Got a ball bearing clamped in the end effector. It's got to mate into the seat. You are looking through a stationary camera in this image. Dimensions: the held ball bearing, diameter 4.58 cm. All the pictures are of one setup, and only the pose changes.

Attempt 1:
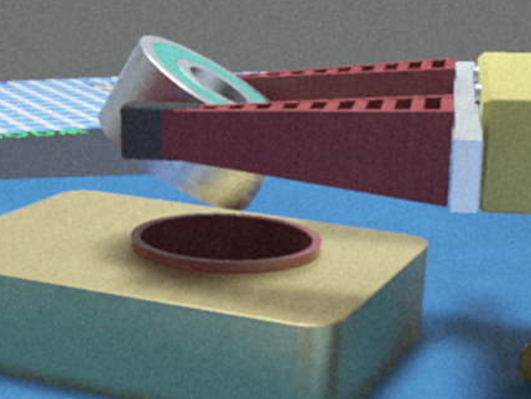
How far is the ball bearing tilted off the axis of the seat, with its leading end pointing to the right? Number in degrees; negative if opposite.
-29
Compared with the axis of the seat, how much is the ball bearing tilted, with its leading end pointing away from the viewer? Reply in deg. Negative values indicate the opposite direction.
6
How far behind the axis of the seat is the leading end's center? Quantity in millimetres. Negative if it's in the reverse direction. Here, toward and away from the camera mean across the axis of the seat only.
-1.2
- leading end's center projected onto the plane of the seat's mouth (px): [174, 235]

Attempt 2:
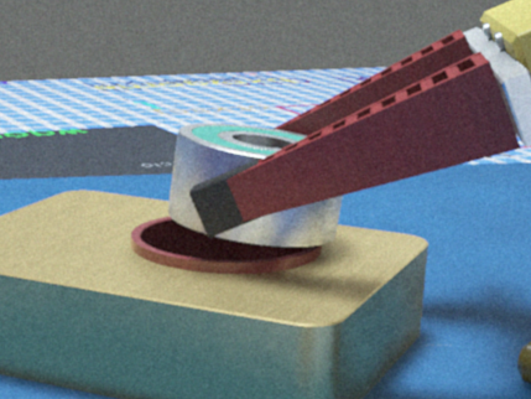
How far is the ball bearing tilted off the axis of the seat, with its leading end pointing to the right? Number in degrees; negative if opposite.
-6
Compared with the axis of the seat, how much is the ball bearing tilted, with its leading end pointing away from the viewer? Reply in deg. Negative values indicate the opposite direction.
-1
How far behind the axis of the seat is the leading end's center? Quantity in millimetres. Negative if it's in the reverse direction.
5.5
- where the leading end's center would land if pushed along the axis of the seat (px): [251, 231]

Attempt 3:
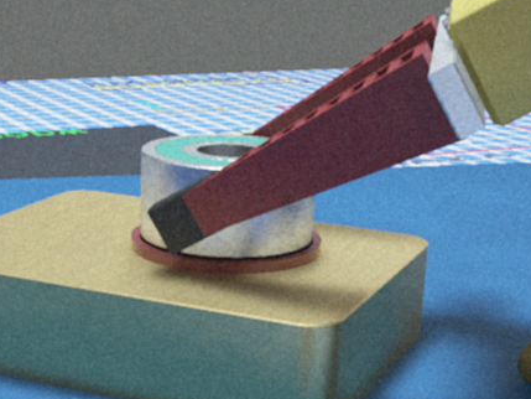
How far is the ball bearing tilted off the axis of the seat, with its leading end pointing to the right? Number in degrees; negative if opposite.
0
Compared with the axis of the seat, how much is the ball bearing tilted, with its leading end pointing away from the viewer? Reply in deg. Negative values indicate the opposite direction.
0
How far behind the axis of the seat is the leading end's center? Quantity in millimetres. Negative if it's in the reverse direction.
0.0
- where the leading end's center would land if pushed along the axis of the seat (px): [226, 236]

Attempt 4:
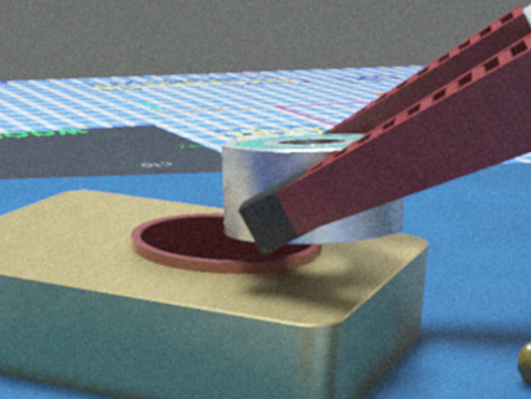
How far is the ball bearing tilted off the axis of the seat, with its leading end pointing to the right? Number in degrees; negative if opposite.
4
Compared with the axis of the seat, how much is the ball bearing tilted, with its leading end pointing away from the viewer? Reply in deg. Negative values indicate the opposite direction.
-6
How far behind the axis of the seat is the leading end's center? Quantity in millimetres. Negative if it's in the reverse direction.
-10.7
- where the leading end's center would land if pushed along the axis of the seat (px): [312, 250]

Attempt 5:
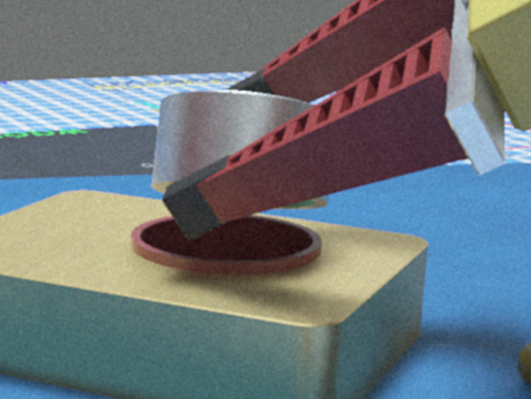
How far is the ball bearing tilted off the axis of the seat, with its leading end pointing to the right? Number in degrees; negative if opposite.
-4
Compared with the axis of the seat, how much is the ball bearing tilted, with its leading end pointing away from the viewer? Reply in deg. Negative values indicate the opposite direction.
-20
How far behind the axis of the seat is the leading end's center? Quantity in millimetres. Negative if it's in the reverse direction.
-6.2
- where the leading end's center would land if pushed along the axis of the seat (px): [238, 242]

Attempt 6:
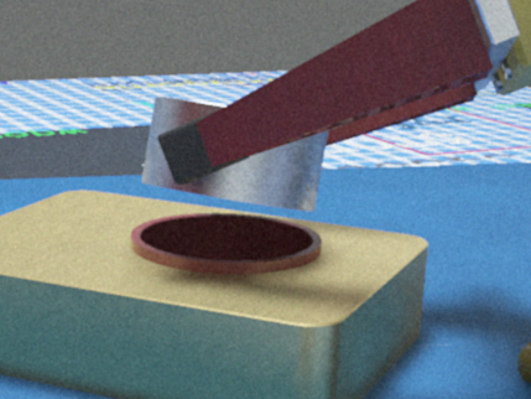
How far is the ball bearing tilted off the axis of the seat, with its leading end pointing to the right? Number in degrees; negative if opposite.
-8
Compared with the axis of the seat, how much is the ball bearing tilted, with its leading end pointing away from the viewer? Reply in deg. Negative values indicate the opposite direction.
-11
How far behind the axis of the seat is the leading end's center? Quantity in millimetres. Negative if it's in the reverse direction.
-2.3
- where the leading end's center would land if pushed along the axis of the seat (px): [226, 238]

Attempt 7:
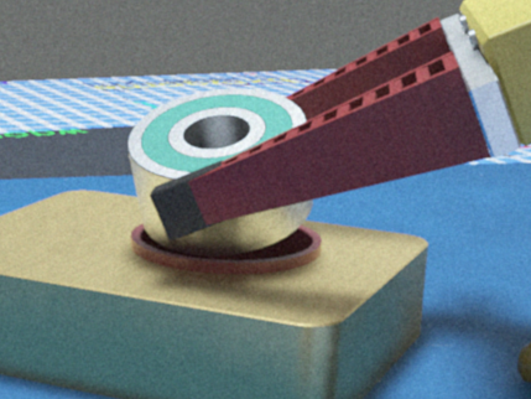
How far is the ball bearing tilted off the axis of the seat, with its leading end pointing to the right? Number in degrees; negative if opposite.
9
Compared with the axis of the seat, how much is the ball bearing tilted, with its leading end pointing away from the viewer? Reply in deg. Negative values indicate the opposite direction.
19
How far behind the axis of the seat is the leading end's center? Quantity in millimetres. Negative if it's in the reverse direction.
0.1
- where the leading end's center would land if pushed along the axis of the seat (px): [226, 235]

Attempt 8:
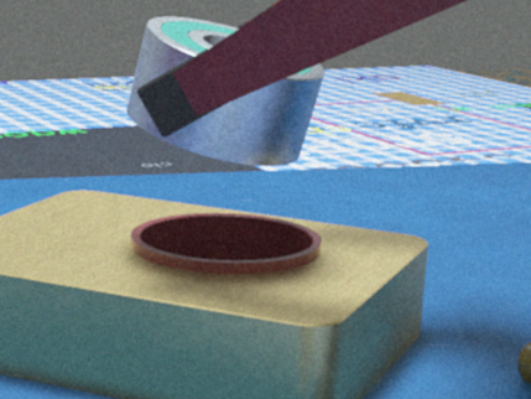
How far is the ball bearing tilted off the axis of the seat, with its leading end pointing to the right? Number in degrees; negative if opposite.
-13
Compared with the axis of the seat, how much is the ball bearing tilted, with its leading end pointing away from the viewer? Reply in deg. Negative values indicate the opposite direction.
6
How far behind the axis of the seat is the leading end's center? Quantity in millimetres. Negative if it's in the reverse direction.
-4.5
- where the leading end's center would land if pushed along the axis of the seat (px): [210, 240]
